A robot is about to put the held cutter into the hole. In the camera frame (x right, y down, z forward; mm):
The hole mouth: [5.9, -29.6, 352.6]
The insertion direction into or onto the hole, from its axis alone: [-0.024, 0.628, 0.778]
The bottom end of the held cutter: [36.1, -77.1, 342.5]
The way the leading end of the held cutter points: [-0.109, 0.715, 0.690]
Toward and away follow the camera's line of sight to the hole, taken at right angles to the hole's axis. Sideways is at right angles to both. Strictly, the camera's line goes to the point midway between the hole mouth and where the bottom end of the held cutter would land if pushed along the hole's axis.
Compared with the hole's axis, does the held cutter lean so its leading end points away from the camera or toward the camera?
Toward
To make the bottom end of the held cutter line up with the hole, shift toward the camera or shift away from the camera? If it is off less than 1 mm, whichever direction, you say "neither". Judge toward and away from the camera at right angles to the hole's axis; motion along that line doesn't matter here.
Toward
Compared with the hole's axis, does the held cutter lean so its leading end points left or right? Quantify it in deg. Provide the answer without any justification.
Left, 4°
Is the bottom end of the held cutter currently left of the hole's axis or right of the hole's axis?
Right
